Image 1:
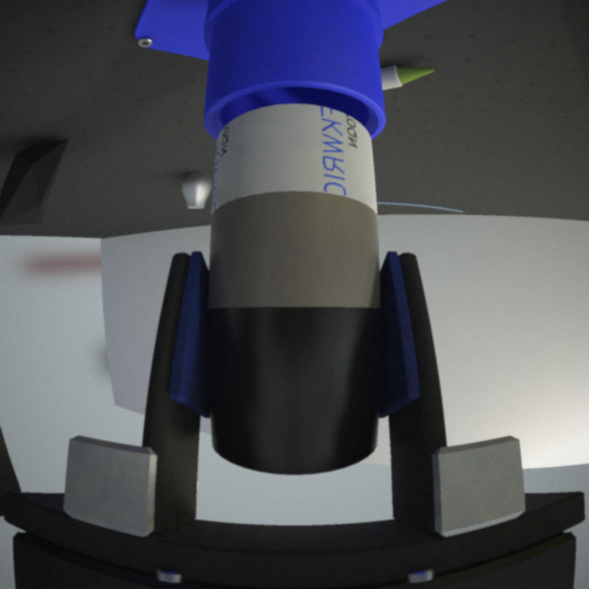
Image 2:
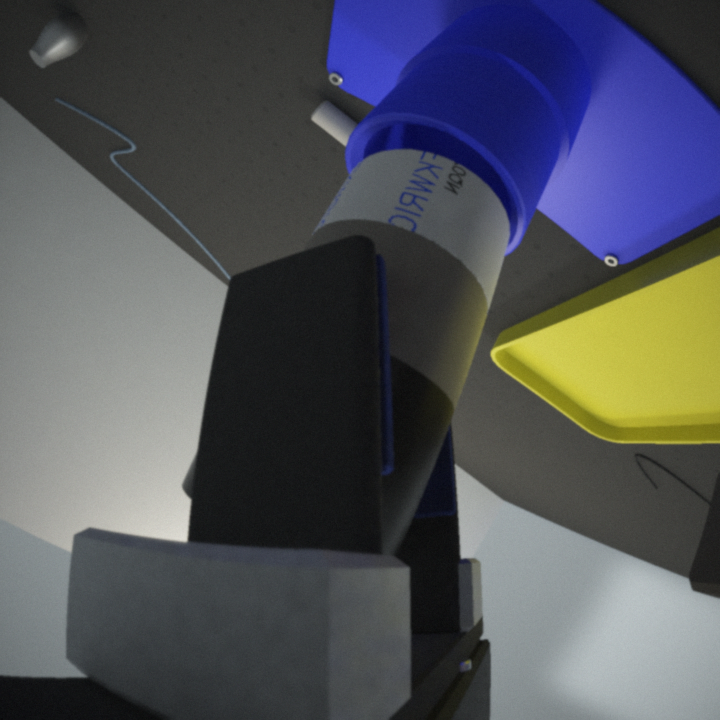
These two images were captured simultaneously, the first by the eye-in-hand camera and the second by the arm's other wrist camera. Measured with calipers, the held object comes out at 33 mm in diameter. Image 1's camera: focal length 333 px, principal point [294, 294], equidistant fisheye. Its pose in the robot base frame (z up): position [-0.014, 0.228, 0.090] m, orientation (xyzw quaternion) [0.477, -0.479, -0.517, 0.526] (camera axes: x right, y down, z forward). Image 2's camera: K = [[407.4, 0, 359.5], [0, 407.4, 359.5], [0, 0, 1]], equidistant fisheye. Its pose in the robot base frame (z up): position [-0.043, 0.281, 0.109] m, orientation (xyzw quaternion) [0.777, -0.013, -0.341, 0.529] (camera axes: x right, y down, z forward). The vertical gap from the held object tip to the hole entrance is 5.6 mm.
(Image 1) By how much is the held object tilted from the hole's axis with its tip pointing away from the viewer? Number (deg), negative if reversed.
9
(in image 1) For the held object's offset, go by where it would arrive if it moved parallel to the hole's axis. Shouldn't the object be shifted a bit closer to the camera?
No
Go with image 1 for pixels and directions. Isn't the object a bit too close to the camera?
Yes
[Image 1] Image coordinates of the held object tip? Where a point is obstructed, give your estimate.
[294, 147]
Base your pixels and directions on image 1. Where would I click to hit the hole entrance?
[294, 127]
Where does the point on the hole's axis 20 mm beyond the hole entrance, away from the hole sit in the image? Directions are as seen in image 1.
[295, 213]
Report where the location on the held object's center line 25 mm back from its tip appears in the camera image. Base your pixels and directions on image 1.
[294, 260]
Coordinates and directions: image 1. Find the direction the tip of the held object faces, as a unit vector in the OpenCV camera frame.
[0.00, -1.00, 0.07]
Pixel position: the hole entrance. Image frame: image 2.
[429, 196]
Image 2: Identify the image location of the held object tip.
[425, 216]
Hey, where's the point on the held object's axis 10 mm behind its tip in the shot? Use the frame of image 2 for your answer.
[408, 255]
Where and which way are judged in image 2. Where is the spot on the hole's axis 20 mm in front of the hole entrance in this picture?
[380, 270]
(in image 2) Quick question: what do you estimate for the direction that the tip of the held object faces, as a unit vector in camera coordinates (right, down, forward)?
[0.39, -0.87, 0.30]
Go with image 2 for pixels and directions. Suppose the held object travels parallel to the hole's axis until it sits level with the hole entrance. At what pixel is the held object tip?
[438, 197]
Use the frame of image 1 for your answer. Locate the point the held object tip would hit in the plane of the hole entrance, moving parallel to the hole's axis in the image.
[293, 124]
